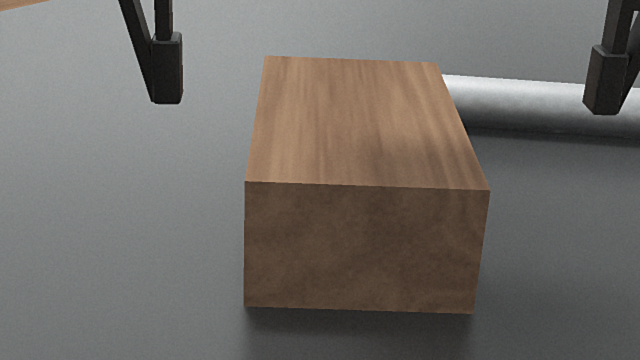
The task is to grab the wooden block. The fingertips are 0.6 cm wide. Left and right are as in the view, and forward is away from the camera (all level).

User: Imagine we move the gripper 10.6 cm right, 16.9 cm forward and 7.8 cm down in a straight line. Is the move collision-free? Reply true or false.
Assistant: false
